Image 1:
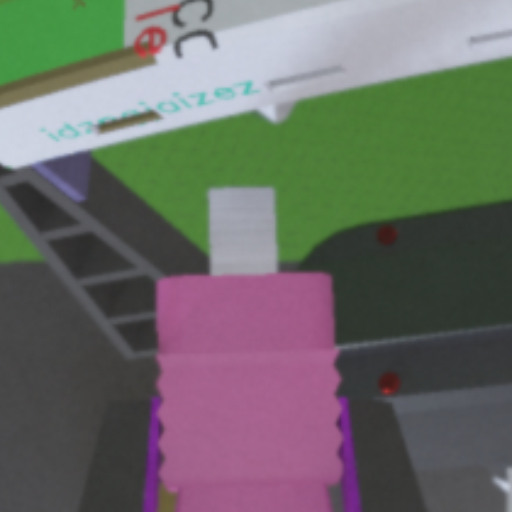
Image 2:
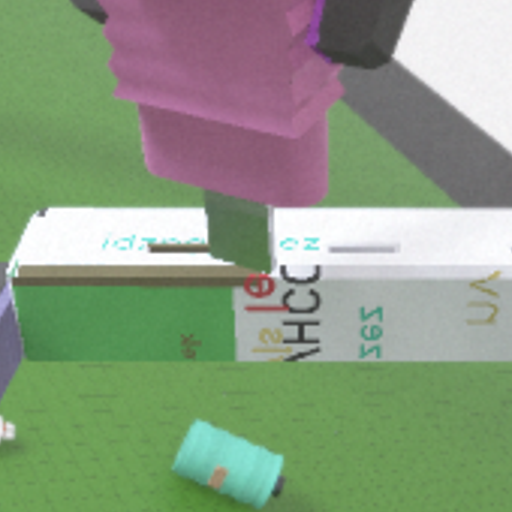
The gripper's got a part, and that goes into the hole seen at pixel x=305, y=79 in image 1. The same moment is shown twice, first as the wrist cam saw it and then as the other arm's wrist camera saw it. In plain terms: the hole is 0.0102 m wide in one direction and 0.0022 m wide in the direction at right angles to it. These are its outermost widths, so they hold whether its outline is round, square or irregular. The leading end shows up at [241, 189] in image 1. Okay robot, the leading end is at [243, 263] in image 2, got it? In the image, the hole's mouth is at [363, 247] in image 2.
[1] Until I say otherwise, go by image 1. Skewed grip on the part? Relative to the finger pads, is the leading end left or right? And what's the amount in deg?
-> left, 2 degrees

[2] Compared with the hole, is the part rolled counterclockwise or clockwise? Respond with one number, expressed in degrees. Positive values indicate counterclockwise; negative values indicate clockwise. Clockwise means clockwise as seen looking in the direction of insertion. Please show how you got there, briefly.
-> Across its leading end, its midline runs from [210, 190] to [271, 188]
Matched to the hole, that would run from [213, 194] to [269, 184]
So it's rolled about 26° clockwise
Answer: -26

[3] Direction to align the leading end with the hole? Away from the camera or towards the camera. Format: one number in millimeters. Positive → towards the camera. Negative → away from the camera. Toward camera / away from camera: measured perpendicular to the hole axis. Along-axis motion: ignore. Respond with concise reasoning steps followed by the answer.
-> Image 1: leading end at [241, 189], hole at [305, 79]
Image 2: leading end at [243, 263], hole at [363, 247]
Let g be the gap along the axis, d the offset away from image 1's camera, and s the offset to the right in image 1
s ≈ -9.4 mm
In image 1 it looks 15.9 mm out along the axis: 0.88 g + 0.48 d + 0.02 s = 15.9
In image 2 it looks -2.5 mm out along the axis: 0.86 g - 0.47 d - 0.18 s = -2.5
Solving: g = 6.7 mm, d = 21.2 mm
Answer: 21.2

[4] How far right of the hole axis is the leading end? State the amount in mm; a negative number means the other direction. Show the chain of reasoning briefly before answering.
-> Leading end at [241, 189], hole at [305, 79]
Gap along the axis ≈ 6.7 mm
Pushed straight in, it lands at [240, 148]
Its miss has a component of 67.1 px left
Scale that way ≈ 7.11 px/mm
Offset = 67.1 / 7.11 = 9.4 mm
Answer: -9.4

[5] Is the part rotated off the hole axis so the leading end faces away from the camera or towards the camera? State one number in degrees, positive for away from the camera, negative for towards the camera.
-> -5

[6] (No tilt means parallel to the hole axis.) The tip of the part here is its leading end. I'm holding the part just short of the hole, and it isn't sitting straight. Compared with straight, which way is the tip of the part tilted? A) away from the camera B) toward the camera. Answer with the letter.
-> B
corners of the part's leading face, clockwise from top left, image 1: [210, 188], [272, 187], [271, 190], [210, 191]
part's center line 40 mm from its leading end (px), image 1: [250, 461]
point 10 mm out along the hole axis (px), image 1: [308, 147]
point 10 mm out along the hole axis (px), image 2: [365, 189]
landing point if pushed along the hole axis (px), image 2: [245, 304]

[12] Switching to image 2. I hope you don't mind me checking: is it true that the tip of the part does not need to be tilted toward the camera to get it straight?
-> No

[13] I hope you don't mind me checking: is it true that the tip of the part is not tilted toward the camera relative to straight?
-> Yes

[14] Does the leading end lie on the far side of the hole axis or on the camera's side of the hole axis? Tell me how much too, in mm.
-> camera's side, 15.4 mm

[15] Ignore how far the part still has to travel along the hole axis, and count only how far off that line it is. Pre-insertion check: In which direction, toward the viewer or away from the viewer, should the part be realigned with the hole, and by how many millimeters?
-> Away from the viewer, 15.4 mm
